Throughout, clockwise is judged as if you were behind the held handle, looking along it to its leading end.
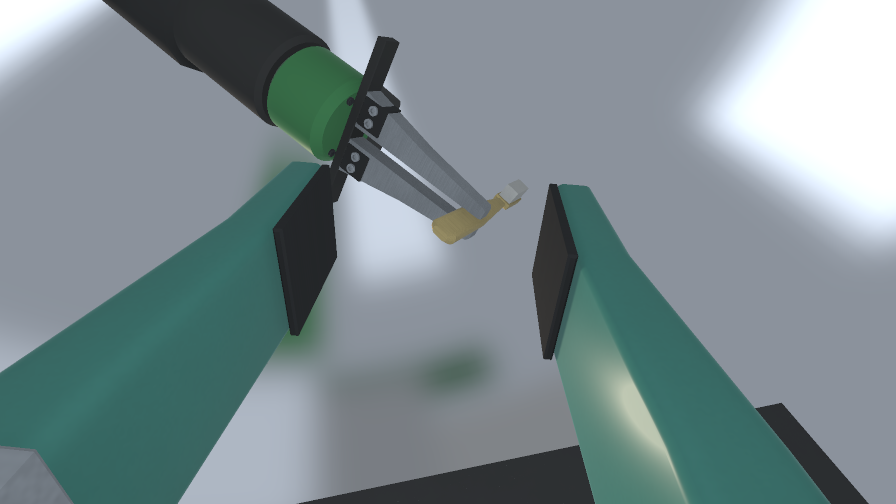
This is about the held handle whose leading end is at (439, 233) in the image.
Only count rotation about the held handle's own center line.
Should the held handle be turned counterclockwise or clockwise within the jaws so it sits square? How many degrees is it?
Clockwise, 8°

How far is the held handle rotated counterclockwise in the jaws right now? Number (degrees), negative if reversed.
8
